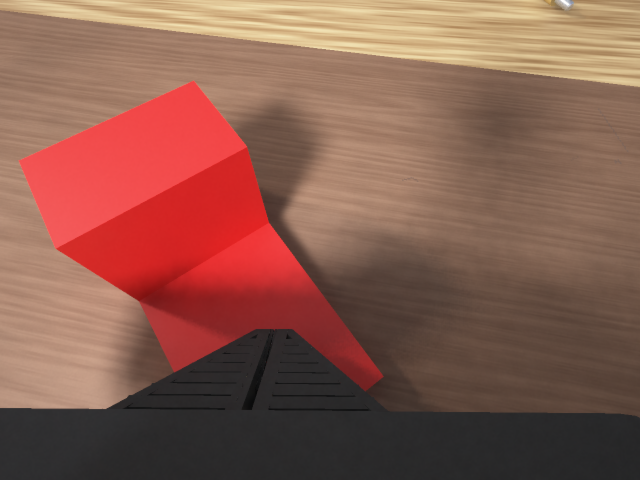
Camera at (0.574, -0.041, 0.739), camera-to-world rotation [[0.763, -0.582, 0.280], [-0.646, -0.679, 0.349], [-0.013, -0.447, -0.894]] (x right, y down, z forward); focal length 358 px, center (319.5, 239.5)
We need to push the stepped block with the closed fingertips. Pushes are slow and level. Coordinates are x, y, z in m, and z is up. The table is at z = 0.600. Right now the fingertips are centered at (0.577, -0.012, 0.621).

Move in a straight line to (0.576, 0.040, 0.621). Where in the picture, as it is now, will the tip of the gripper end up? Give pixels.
(188, 231)

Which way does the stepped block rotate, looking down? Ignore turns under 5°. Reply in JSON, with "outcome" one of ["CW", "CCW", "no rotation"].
{"outcome": "no rotation"}

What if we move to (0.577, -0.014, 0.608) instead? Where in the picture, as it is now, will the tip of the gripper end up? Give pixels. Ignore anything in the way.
(283, 348)
